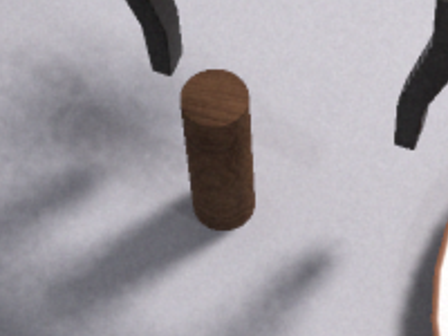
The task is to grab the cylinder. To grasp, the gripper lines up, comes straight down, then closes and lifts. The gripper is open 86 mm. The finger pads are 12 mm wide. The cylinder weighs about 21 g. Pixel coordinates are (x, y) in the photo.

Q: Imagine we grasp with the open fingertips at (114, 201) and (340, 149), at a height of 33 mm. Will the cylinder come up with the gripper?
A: Yes.
